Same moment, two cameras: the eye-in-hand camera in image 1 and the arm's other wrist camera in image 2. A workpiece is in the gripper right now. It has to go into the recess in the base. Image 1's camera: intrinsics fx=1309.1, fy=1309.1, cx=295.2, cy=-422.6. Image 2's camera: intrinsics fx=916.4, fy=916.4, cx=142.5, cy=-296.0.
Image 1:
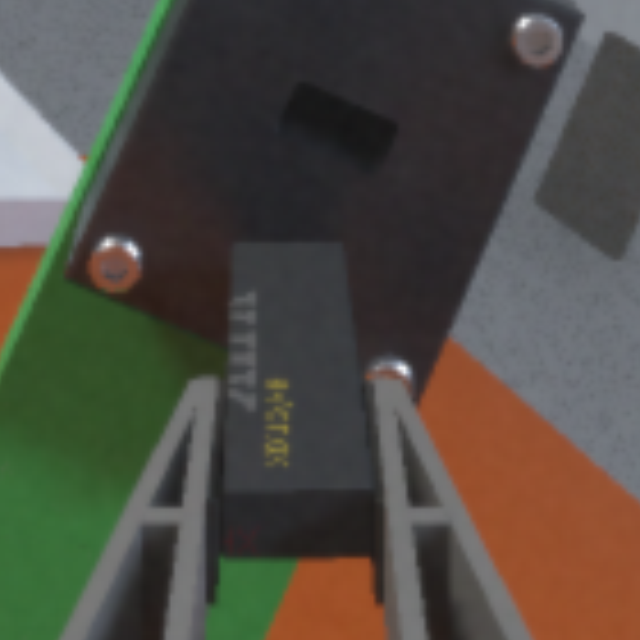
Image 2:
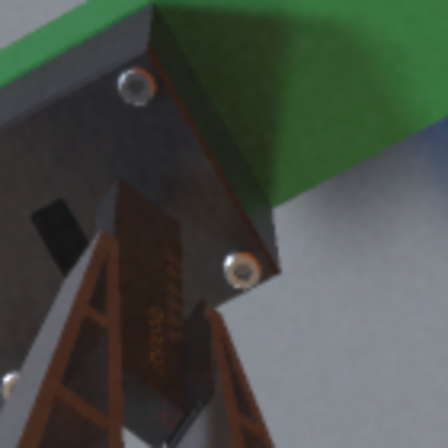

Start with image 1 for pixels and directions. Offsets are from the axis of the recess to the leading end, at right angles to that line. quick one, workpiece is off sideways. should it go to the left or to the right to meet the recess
to the right

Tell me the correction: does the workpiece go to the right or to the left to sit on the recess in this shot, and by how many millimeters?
To the right, 9.0 millimeters

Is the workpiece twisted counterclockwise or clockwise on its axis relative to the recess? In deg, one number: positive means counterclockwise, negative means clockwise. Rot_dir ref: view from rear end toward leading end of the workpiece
24

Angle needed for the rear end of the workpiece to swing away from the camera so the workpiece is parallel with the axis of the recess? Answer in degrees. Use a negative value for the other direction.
-3

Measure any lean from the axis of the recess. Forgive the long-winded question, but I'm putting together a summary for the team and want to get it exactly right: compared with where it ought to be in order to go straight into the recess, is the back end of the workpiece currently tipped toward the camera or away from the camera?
Away

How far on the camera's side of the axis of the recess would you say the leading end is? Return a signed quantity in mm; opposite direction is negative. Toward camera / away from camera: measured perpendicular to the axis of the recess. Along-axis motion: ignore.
-14.6

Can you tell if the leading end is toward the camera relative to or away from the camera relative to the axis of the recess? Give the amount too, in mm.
away, 14.6 mm

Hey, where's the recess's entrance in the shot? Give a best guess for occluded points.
(337, 128)

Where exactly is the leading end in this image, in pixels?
(287, 268)

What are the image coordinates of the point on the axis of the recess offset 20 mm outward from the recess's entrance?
(350, 190)

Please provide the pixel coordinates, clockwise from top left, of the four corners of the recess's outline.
(298, 78), (401, 124), (377, 178), (274, 132)

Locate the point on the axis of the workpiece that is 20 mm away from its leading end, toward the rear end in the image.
(291, 359)

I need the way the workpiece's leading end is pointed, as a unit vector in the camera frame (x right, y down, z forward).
[-0.03, 0.00, 1.00]

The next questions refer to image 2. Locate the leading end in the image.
(139, 215)

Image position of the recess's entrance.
(65, 240)

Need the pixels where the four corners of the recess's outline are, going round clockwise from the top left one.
(28, 215), (62, 196), (102, 265), (67, 284)

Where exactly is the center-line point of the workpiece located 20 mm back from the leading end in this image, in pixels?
(136, 281)

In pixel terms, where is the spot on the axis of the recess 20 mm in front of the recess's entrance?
(48, 310)

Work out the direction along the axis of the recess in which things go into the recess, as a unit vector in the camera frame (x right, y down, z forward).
[0.06, -0.02, 1.00]

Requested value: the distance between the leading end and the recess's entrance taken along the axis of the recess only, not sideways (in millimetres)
5.6 mm

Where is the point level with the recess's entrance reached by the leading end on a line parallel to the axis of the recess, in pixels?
(141, 198)

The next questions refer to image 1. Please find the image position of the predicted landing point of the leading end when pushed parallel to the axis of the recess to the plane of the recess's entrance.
(286, 248)

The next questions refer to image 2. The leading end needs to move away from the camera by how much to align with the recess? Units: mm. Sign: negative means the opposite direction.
11.2

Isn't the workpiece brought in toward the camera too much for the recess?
Yes
